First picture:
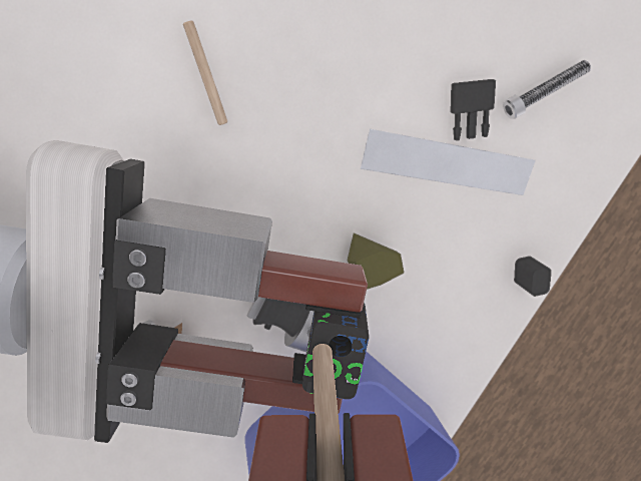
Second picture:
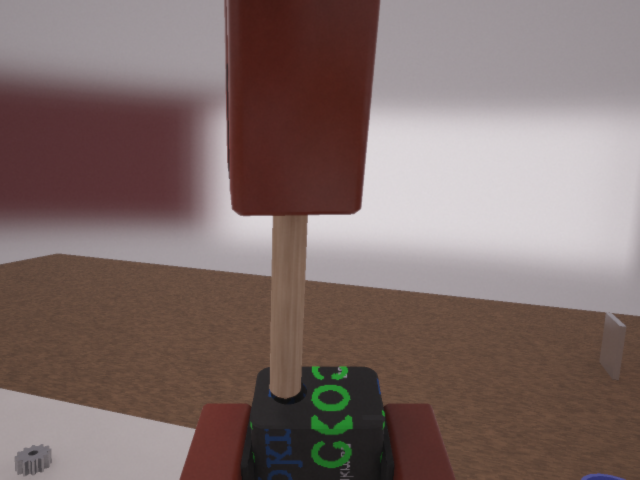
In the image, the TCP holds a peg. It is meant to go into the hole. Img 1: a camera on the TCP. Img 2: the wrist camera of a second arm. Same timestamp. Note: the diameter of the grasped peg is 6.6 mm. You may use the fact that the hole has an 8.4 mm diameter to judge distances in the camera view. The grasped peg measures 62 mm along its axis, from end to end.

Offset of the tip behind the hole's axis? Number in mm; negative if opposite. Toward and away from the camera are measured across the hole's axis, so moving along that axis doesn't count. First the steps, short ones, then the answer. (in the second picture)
The second picture: tip at [285, 390], hole at [288, 391]
The first picture: tip at [322, 350], hole at [340, 346]
Let g be the gap along the axis, d the offset away from the second picture's camera, and s the offset to the right in the second picture
s ≈ -0.8 mm
In the second picture it looks 0.1 mm out along the axis: 0.75 g + 0.66 d = 0.1
In the first picture it looks -6.3 mm across the axis (right is positive): 0.99 d - 0.11 s = -6.3
Solving: g = 5.8 mm, d = -6.5 mm
Answer: -6.5

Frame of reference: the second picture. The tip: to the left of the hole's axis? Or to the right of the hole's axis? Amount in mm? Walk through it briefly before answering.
Tip at [285, 390], hole at [288, 391]
Gap along the axis ≈ 5.8 mm
Pushed straight in, it lands at [285, 411]
Its miss has a component of 3.6 px to the left
Scale that way ≈ 4.46 px/mm
Offset = 3.6 / 4.46 = 0.8 mm
Answer: 0.8 mm left

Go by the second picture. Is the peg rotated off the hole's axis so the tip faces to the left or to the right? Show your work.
Tip at [285, 390]
30 mm back along its center line: [288, 260]
If it were straight, that would be at [280, 266]
The difference has a component of 8.5 px to the right
At about 5.27 px/mm, that's 8.5 / 5.27 = 1.6 mm
Its rear end leans asin(1.6 / 30) = 3° that way, so its tip points to the left
Answer: Left

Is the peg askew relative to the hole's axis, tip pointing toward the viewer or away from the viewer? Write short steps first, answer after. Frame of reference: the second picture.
If it were straight, the peg would be seen about 48° from end-on
It's seen about 53° from end-on
Its rear end leans 53 - 48 = 5° away from the viewer, so its tip points toward the viewer
Answer: Toward
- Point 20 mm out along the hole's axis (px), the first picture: [340, 377]
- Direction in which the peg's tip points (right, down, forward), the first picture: [-0.03, -0.35, 0.94]
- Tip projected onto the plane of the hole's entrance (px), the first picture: [322, 342]

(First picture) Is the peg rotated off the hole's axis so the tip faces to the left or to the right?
Left

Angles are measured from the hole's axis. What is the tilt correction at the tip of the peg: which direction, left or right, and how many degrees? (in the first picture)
Right, 4°

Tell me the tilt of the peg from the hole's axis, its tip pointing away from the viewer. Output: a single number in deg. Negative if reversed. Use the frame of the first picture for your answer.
-3
